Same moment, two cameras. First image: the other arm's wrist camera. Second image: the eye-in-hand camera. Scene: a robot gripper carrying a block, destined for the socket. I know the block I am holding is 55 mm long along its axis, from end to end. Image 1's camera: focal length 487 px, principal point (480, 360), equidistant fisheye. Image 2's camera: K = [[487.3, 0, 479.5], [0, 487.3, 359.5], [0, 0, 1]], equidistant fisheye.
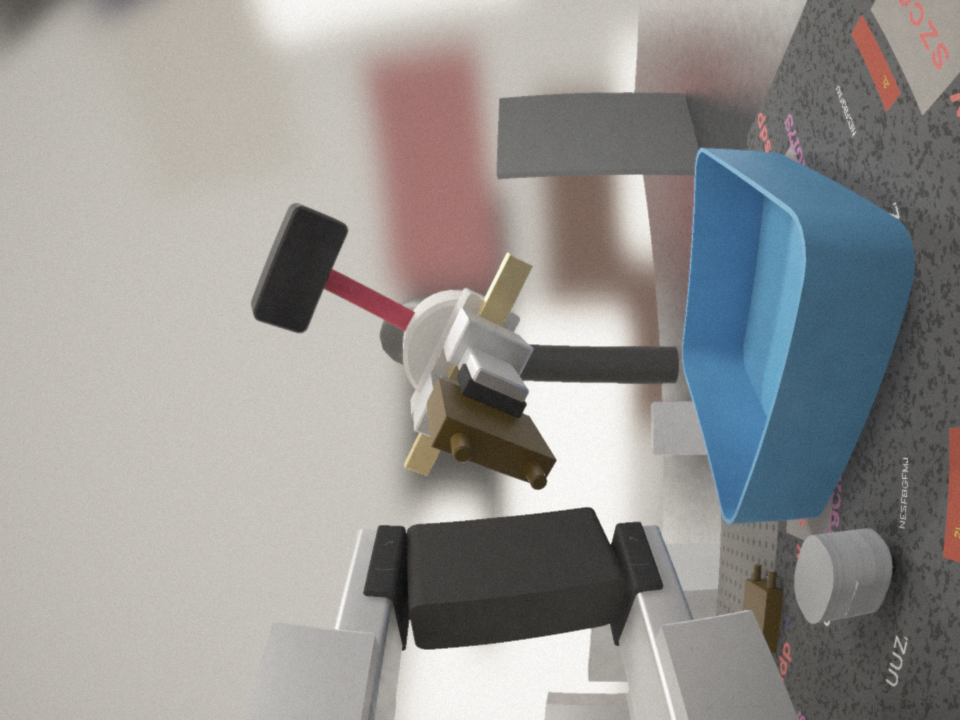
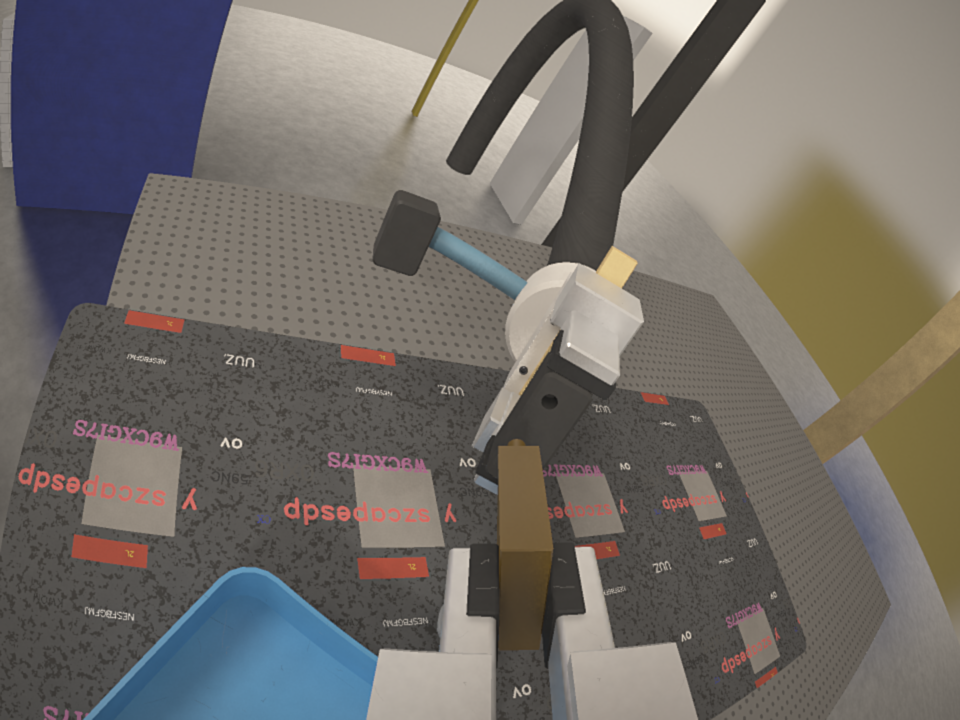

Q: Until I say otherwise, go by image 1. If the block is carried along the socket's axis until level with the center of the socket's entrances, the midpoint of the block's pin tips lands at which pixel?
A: (518, 529)
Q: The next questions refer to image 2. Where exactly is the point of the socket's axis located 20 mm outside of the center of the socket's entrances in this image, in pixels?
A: (525, 456)
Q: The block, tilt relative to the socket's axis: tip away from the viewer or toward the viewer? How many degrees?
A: Toward, 3°
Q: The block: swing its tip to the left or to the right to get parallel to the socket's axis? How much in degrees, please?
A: Right, 9°
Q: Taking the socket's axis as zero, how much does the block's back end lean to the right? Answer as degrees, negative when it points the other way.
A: 9
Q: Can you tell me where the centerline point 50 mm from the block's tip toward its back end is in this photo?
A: (521, 593)
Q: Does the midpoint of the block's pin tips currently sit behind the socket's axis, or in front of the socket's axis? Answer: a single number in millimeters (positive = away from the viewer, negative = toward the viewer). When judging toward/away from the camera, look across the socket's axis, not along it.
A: 5.8
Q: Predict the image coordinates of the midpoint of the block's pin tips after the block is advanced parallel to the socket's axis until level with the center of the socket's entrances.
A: (522, 442)
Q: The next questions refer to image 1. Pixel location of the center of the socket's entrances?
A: (496, 531)
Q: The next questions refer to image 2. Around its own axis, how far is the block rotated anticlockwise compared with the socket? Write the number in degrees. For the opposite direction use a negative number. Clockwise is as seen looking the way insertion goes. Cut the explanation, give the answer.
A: 28
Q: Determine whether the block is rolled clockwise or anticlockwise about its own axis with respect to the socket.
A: Anticlockwise
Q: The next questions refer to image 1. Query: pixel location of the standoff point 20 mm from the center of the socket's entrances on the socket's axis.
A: (486, 485)
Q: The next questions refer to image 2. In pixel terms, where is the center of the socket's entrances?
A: (530, 430)
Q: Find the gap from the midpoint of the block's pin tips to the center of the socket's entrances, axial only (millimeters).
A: 27.1 mm
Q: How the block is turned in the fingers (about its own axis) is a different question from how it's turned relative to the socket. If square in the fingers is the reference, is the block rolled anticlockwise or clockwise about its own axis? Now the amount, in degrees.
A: 0°
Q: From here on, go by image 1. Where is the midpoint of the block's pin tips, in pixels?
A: (502, 470)
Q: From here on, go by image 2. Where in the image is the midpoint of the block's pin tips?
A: (515, 479)
